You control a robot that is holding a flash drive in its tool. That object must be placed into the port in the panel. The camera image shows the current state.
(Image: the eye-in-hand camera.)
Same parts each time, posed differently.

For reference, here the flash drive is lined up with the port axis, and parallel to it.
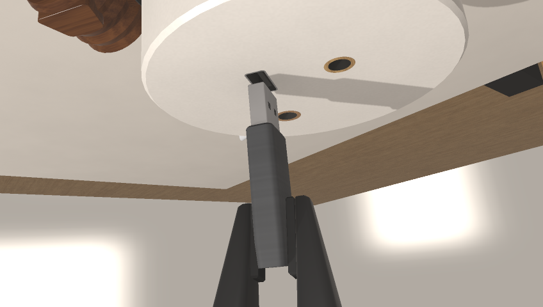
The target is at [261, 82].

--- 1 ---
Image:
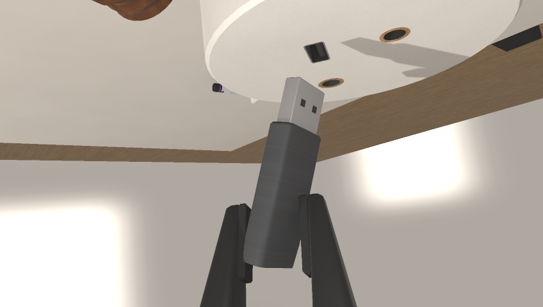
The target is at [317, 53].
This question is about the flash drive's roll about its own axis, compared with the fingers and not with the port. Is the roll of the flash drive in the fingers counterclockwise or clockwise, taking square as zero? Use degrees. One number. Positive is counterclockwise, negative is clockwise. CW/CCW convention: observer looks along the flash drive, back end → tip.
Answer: 22.2

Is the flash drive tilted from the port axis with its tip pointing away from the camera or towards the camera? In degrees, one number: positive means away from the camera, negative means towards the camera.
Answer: -0.7

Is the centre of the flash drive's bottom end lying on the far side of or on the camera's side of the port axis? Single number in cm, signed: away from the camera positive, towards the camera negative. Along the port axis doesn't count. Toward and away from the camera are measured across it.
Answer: -0.96

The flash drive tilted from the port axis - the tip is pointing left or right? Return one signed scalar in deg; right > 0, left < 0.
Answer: 19.2

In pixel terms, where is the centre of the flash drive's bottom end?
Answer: [306, 85]

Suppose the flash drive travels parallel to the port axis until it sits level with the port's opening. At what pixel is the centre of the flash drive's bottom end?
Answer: [299, 40]

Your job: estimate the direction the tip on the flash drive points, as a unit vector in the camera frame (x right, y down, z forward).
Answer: [0.21, -0.97, 0.12]

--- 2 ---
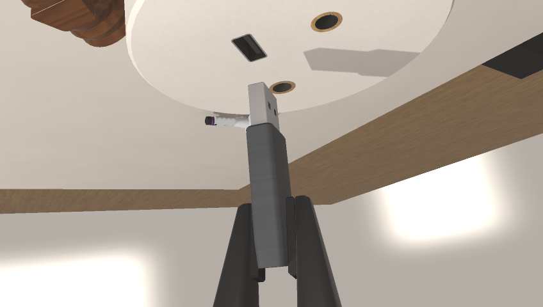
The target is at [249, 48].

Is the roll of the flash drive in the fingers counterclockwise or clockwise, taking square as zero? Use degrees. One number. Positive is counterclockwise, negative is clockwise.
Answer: 0.0

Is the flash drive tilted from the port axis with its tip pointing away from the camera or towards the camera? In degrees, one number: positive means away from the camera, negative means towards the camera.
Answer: -0.7

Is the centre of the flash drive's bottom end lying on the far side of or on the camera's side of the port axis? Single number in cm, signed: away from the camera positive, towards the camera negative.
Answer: 0.44

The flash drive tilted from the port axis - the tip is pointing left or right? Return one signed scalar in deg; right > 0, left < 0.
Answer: 3.4

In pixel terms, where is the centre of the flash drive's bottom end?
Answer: [262, 91]

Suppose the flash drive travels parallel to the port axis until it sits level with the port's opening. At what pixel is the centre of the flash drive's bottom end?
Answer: [257, 56]

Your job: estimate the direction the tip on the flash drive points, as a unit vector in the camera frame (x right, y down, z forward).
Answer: [-0.09, -0.95, 0.29]

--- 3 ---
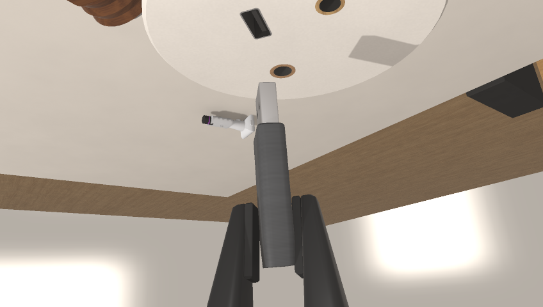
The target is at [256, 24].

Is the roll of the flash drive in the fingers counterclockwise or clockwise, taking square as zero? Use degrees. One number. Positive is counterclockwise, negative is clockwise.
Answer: -23.8

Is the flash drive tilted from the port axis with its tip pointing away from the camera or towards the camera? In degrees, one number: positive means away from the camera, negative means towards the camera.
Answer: -3.1

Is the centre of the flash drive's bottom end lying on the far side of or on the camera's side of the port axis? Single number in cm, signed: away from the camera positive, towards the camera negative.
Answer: 0.13

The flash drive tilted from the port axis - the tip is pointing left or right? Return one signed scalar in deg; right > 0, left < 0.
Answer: 0.0

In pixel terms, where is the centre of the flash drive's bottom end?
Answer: [265, 91]

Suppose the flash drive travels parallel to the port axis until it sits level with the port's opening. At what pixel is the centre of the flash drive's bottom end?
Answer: [260, 27]

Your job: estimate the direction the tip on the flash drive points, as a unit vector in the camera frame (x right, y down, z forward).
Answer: [-0.07, -0.95, 0.29]

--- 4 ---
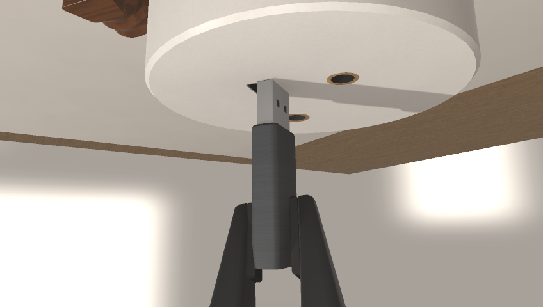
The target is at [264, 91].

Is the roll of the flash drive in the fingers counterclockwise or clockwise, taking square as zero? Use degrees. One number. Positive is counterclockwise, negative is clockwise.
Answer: 6.3

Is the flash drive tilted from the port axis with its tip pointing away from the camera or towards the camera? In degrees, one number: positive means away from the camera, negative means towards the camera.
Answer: 0.1

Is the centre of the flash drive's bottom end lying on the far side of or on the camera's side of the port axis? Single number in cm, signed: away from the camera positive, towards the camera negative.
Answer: -0.32

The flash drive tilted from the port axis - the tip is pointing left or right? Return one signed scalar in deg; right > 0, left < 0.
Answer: 0.0

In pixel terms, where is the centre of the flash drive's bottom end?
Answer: [273, 87]

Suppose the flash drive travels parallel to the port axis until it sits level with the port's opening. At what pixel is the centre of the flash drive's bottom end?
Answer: [273, 86]

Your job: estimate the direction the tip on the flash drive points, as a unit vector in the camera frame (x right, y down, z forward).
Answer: [-0.02, -0.98, 0.21]

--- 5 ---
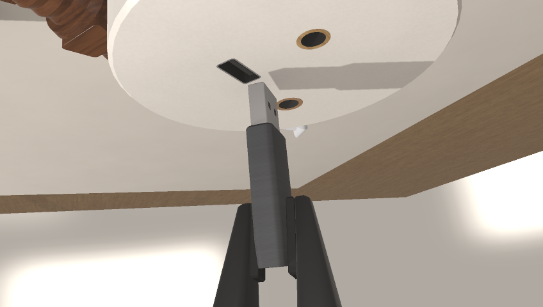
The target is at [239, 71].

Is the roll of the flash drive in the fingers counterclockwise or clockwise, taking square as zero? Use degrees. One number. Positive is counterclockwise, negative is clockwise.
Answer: 0.0

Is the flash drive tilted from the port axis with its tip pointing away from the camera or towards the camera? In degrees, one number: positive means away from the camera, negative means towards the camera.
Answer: -1.3

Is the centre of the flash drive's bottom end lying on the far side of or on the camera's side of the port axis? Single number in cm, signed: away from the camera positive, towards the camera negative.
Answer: 0.60

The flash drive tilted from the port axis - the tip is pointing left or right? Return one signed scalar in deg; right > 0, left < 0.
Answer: 2.2

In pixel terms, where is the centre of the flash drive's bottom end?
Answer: [262, 91]

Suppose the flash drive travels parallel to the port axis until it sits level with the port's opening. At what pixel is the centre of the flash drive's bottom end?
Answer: [261, 80]

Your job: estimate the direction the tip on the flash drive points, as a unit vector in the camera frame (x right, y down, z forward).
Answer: [-0.09, -0.95, 0.29]

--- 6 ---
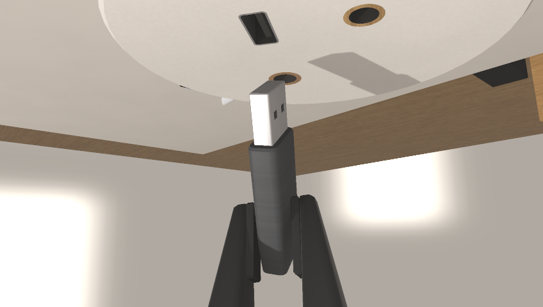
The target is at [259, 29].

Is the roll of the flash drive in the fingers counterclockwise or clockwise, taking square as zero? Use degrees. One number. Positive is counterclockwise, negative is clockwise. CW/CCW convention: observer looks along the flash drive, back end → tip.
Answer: 8.2

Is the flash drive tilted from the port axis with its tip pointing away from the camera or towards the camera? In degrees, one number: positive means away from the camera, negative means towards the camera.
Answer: -34.8

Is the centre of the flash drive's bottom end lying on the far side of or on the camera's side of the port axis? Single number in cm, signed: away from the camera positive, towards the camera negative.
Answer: 0.60

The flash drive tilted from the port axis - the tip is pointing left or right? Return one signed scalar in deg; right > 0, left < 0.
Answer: -4.0

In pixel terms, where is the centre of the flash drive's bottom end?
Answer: [267, 86]

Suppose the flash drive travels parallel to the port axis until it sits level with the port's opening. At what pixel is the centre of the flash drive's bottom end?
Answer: [267, 43]

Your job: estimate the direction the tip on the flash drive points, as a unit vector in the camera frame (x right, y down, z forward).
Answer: [-0.07, -0.92, -0.39]

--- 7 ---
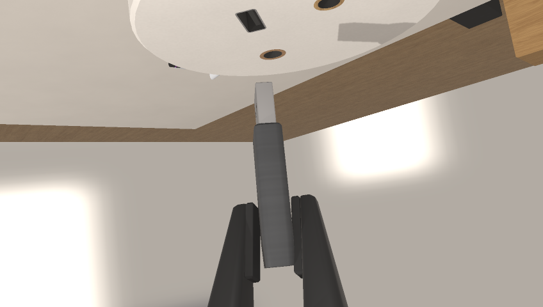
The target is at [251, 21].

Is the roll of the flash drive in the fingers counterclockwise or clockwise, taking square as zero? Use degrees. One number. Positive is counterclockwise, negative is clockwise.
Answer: -21.2

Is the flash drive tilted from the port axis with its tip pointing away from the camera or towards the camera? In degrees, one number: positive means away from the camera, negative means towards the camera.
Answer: 9.6

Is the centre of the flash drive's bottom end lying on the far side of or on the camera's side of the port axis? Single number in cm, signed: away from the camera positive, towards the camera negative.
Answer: 0.15

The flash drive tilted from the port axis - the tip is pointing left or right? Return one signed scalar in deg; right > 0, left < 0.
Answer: 2.7

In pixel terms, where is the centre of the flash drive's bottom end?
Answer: [262, 91]

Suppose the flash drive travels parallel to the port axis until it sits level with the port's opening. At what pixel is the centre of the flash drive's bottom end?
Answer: [252, 23]

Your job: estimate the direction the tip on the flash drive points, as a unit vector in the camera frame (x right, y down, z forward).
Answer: [-0.09, -0.95, 0.29]
